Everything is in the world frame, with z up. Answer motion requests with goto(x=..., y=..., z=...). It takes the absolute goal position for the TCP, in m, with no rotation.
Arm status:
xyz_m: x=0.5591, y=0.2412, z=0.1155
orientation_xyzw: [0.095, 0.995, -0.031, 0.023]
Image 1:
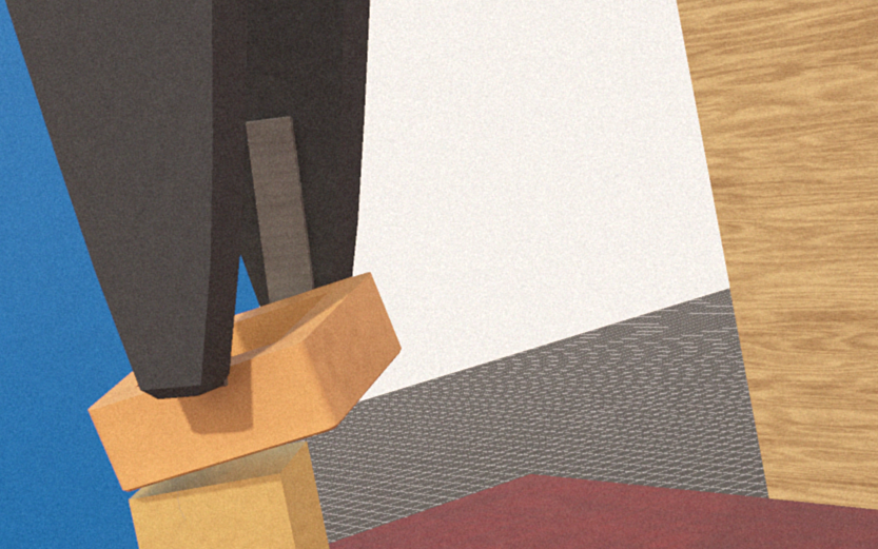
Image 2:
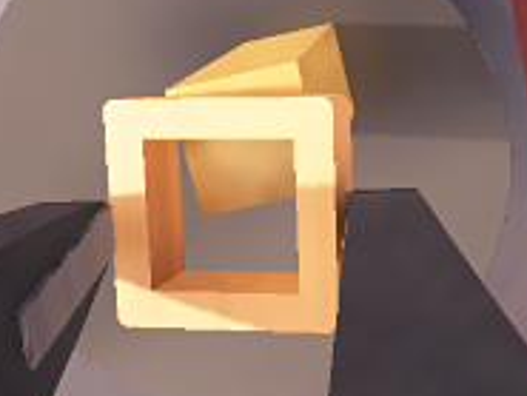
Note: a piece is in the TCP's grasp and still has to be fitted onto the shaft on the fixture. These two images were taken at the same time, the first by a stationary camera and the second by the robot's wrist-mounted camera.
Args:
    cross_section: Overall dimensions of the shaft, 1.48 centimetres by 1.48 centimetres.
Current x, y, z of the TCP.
x=0.5591, y=0.2412, z=0.1155
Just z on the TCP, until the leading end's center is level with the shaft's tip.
goto(x=0.5591, y=0.2412, z=0.1114)
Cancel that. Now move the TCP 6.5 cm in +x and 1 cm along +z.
goto(x=0.6241, y=0.2412, z=0.1255)
